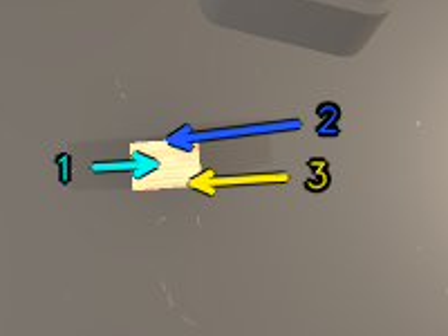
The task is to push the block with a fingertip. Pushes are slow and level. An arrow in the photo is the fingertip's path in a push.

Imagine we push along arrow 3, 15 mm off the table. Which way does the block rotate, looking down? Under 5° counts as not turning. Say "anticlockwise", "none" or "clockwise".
clockwise
